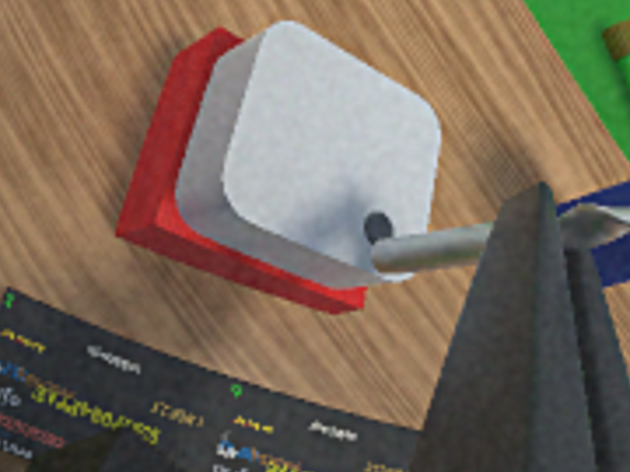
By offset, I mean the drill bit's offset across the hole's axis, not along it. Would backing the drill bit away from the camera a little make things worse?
No
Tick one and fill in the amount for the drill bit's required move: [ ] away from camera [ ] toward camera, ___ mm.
Away from camera, 4 mm
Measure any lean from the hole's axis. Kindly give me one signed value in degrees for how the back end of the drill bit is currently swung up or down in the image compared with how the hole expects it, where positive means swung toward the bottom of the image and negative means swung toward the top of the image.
+2°
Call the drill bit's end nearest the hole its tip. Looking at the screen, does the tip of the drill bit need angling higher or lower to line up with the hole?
Lower
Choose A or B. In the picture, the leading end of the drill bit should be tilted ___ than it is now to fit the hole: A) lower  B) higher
A
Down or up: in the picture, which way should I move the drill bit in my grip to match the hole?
up
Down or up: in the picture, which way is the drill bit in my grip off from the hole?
down
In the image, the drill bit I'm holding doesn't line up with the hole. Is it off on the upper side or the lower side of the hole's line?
lower
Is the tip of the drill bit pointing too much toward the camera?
Yes
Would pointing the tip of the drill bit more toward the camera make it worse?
Yes
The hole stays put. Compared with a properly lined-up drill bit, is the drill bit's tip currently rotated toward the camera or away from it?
The tip is rotated 3° toward the camera.
